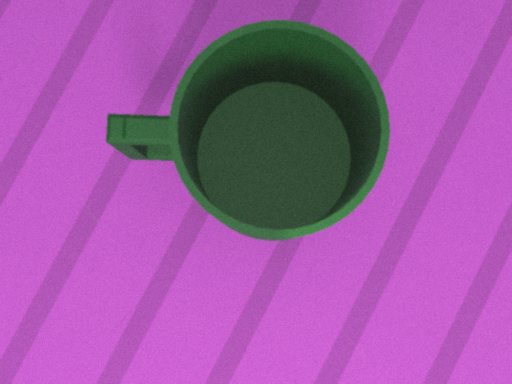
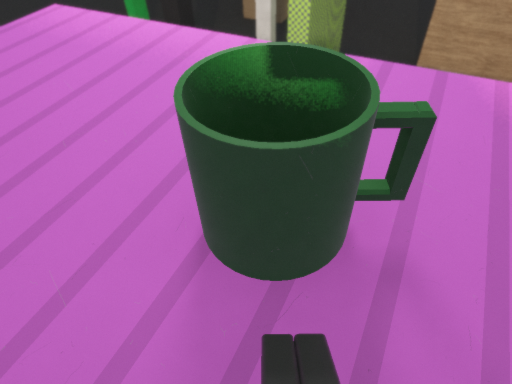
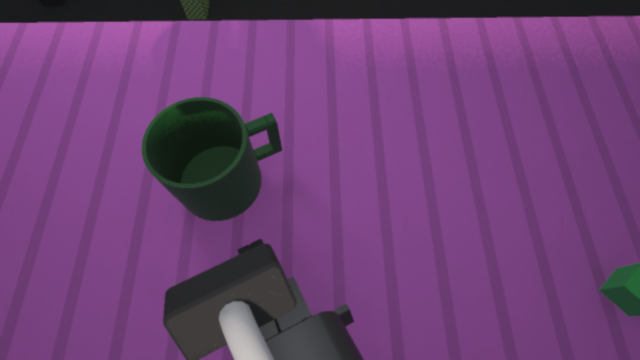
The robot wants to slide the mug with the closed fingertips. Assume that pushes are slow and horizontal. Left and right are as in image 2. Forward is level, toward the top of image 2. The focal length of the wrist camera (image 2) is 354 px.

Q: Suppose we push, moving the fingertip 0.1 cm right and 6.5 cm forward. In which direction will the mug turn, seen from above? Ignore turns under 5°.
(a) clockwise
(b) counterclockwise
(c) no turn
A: c

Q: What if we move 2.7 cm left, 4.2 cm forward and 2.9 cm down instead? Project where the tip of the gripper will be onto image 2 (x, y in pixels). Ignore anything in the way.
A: (231, 289)

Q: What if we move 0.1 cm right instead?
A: (297, 355)
